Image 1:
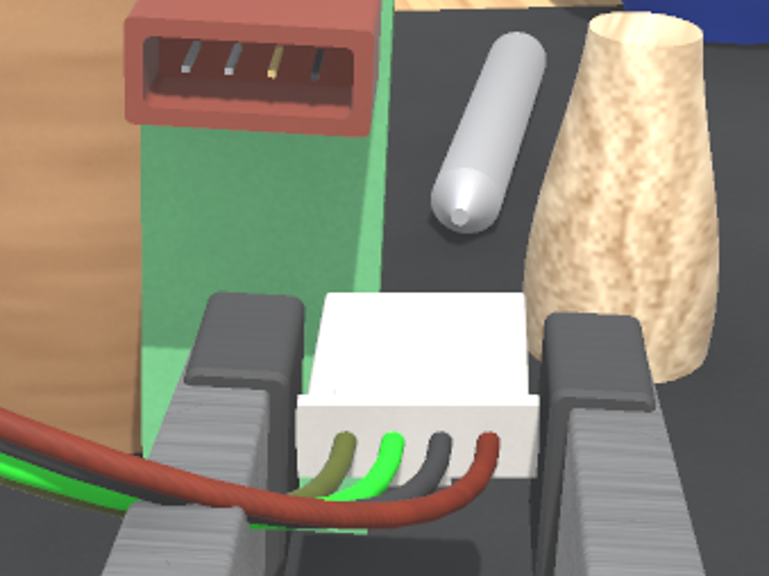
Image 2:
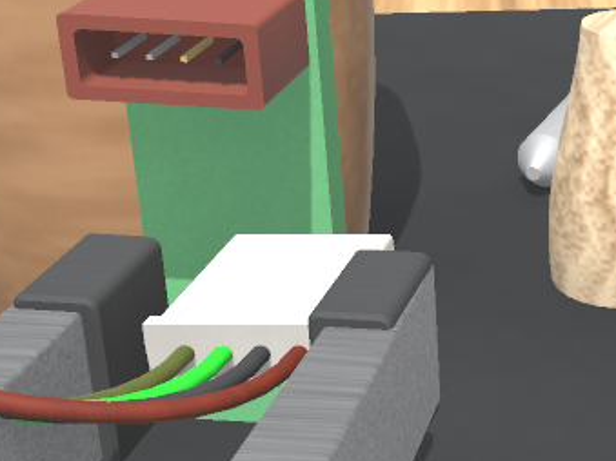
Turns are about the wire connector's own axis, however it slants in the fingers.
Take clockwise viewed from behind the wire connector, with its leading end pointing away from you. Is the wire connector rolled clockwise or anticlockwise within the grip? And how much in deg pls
3.9° anticlockwise

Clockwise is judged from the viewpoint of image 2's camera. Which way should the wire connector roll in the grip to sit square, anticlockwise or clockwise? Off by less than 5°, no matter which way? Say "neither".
neither

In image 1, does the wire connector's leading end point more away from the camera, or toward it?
away

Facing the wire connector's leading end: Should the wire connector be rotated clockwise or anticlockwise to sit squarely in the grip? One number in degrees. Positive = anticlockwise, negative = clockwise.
+3.9
